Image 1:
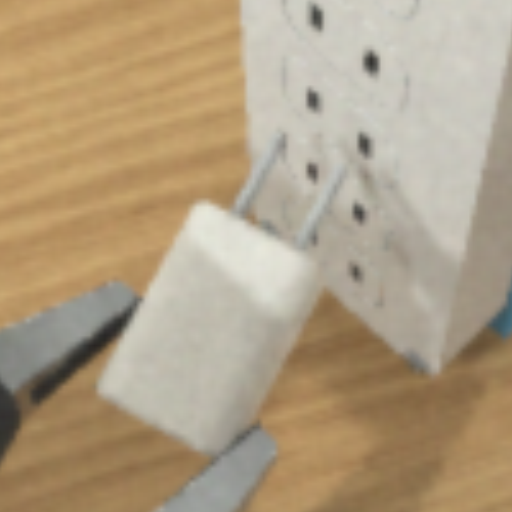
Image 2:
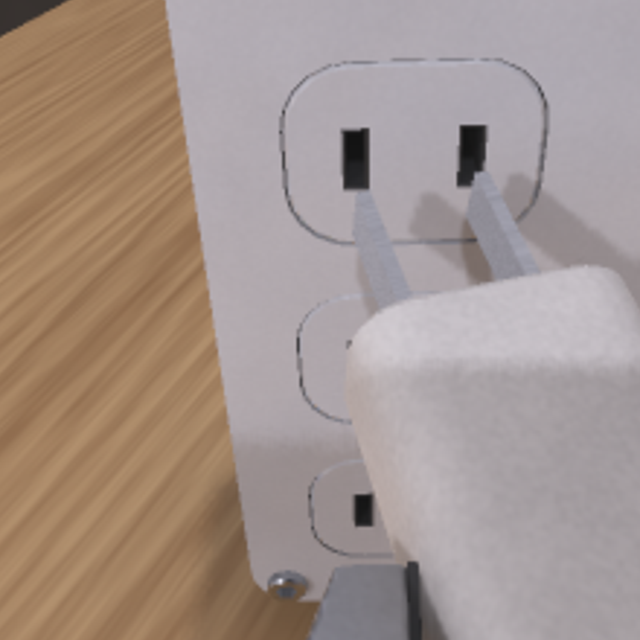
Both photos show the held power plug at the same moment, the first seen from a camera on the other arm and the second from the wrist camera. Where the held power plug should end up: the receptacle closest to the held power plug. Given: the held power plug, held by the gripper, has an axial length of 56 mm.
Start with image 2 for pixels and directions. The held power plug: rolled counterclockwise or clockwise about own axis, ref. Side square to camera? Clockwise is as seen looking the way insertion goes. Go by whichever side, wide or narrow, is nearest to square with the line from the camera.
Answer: clockwise

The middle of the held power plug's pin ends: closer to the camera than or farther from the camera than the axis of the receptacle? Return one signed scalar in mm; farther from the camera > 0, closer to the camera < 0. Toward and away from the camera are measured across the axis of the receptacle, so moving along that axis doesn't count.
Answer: 0.9

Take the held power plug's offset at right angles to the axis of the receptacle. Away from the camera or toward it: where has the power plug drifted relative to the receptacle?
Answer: Away from it

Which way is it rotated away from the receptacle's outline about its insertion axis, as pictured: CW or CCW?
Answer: CW

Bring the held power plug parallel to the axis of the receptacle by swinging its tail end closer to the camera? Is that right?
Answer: yes

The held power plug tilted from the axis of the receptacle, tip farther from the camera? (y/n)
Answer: no

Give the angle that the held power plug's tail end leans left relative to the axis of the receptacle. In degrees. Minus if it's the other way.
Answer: -12

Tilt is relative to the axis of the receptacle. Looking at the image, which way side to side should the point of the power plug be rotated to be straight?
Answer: Right
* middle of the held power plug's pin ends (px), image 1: [312, 150]
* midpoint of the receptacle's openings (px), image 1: [339, 123]
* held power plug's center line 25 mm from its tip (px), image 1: [245, 272]
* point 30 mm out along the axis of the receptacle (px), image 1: [220, 233]
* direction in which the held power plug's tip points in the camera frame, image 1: [0.48, -0.87, 0.11]
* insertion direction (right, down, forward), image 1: [0.70, -0.65, 0.28]
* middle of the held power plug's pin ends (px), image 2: [418, 200]
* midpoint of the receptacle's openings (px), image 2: [413, 158]
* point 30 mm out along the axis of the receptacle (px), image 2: [439, 340]
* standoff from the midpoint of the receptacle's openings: 6.9 mm
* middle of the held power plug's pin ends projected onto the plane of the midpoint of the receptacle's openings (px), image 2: [413, 166]
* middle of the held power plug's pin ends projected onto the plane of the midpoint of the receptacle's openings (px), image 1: [339, 125]

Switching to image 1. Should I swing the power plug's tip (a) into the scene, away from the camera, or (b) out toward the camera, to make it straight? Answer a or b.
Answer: a

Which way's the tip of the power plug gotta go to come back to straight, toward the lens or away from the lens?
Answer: Away

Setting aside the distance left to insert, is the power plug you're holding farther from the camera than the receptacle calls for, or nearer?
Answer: Farther

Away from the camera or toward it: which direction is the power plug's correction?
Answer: Toward the camera.
